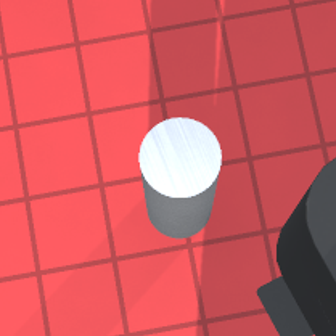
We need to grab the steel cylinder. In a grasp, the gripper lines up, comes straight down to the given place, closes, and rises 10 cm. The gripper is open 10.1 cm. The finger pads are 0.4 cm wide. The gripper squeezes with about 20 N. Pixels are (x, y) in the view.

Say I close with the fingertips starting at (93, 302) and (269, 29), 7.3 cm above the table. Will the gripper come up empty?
No.
